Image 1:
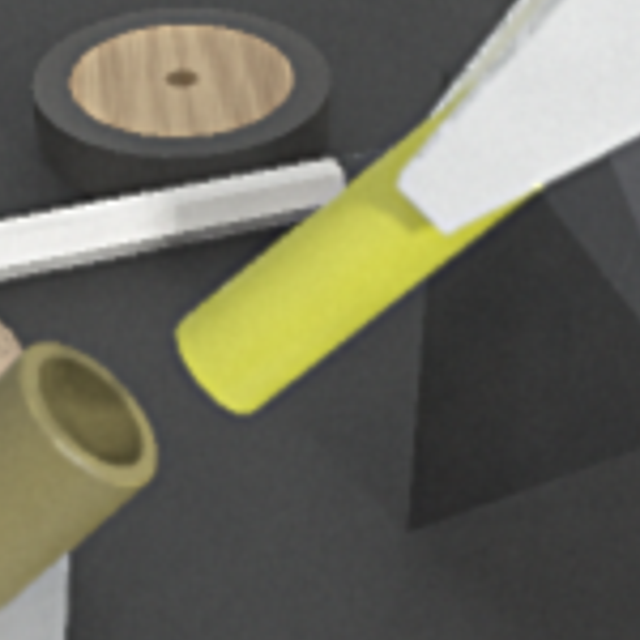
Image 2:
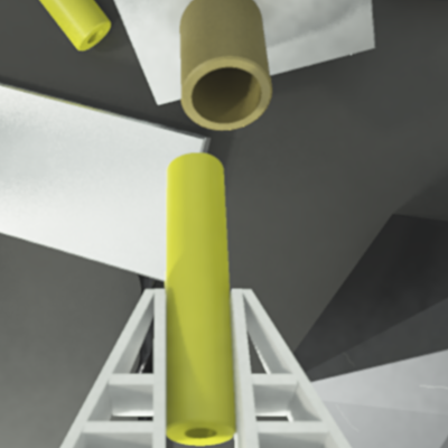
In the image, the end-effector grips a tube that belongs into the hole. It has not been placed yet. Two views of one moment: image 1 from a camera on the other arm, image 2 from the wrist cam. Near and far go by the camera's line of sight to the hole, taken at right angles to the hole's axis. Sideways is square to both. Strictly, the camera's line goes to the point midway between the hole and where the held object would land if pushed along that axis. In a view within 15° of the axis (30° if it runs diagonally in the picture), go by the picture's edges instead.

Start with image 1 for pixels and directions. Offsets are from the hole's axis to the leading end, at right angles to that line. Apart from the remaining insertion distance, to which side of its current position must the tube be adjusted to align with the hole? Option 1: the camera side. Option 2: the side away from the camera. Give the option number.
2
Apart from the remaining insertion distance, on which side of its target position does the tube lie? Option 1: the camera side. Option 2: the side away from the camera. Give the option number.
1
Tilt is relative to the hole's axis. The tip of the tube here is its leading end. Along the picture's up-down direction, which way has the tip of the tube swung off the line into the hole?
Upward
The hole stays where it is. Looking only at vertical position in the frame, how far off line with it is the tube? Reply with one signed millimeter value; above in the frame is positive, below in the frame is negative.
-5.0 mm
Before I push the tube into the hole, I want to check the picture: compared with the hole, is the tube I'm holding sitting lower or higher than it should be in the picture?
lower
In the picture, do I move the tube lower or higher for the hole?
Move it higher in the picture.
